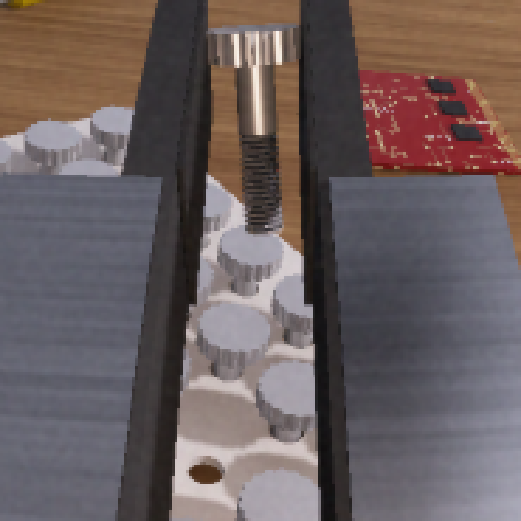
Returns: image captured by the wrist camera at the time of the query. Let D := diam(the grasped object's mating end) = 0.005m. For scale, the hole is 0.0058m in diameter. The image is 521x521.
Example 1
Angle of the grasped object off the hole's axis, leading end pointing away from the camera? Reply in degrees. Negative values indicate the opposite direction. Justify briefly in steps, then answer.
If it were straight, the grasped object would be seen about 53° from end-on
It's seen about 73° from end-on
Its tail end leans 73 - 53 = 20° further from the camera, so its leading end points nearer to the camera
So: -20

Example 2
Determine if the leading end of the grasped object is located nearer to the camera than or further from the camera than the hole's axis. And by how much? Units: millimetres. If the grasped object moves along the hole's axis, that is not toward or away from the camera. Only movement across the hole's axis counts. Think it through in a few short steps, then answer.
Leading end at (264, 229), hole at (205, 470)
Gap along the axis ≈ 44.8 mm
Pushed straight in, it lands at (222, 450)
Its miss has a component of 21.7 px further from the camera
Scale that way ≈ 4.91 px/mm
Offset = 21.7 / 4.91 = 4.4 mm
So: 4.4 mm further

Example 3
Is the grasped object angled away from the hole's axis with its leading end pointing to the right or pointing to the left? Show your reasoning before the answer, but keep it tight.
Leading end at (264, 229)
20 mm back along its center line: (254, 72)
If it were straight, that would be at (289, 92)
The difference has a component of 38.5 px to the left
At about 8.45 px/mm, that's 38.5 / 8.45 = 4.6 mm
Its tail end leans asin(4.6 / 20) = 13° that way, so its leading end points to the right
So: right
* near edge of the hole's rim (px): (203, 484)
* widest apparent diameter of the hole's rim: 38 px
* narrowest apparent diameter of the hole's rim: 29 px
